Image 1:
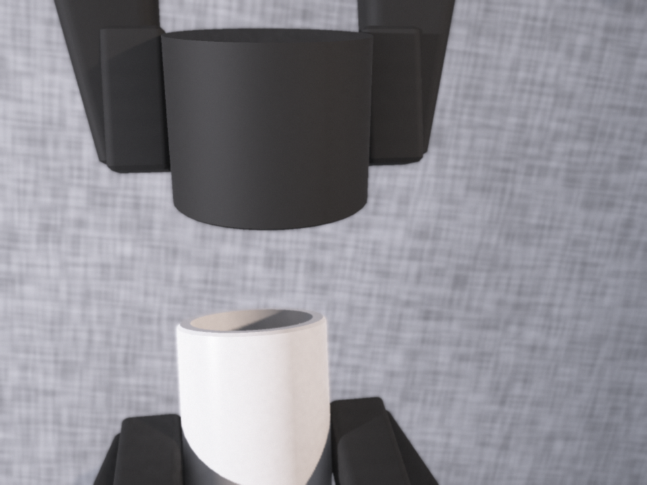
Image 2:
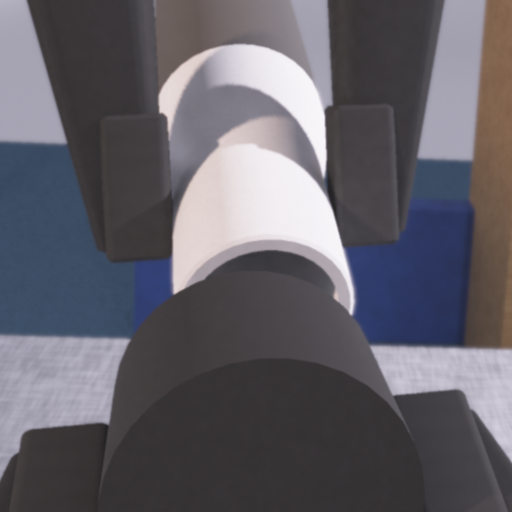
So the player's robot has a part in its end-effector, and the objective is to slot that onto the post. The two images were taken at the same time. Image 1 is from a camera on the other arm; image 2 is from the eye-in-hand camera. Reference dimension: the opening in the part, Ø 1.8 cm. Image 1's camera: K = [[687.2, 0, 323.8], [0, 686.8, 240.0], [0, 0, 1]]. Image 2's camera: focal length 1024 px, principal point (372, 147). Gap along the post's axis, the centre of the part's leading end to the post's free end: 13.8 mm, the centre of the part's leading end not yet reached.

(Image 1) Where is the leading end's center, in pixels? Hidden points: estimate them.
(271, 199)

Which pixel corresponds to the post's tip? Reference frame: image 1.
(252, 319)

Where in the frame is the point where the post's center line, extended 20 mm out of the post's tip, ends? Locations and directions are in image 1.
(244, 146)

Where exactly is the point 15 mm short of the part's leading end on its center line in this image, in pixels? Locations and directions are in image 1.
(268, 62)

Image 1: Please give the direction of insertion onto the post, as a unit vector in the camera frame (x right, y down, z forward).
[0.04, 1.00, 0.06]

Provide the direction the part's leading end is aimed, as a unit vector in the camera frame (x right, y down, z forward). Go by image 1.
[-0.01, 0.94, 0.35]

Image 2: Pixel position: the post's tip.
(265, 310)

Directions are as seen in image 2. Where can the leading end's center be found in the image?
(248, 394)

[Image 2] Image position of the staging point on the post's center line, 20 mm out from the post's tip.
(287, 467)

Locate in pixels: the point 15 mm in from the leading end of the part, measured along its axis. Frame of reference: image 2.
(262, 489)

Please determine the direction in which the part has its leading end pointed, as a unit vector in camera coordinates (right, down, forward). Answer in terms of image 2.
[-0.18, -0.20, 0.96]

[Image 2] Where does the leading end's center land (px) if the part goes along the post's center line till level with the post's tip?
(237, 292)

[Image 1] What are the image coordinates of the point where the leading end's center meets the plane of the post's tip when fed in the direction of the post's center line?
(276, 321)

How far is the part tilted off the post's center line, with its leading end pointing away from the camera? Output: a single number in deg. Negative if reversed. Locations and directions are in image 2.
17

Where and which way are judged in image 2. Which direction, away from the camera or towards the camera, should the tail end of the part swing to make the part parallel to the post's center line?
away

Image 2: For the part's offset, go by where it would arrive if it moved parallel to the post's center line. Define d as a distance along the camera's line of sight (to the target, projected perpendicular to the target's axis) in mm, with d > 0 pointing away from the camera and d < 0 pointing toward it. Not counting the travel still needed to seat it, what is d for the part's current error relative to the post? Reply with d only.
-2.6

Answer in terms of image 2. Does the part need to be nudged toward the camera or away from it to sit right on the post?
Away from it

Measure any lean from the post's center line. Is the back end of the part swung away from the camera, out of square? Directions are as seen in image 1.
No

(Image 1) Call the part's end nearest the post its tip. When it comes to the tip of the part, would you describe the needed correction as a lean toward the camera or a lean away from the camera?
Toward
